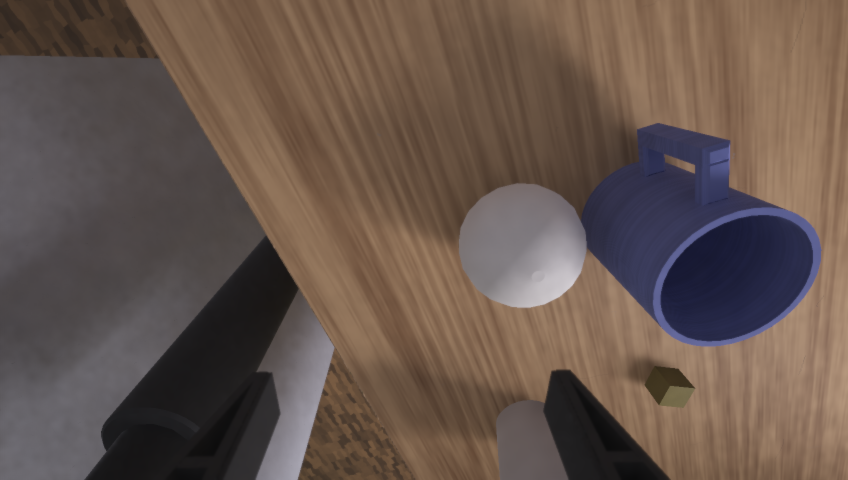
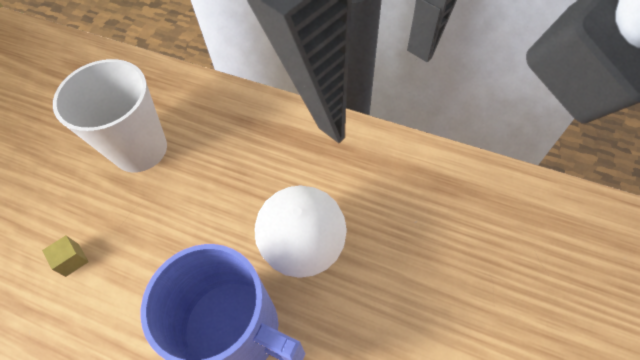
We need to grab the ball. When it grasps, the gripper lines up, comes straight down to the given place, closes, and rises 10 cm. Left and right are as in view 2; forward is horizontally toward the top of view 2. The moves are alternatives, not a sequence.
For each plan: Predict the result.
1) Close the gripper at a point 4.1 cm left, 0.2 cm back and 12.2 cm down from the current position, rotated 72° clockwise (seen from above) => A finger catches its edge, and pushes it aside.
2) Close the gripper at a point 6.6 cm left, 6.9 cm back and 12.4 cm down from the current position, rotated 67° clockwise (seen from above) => It slips out as the fingers close.
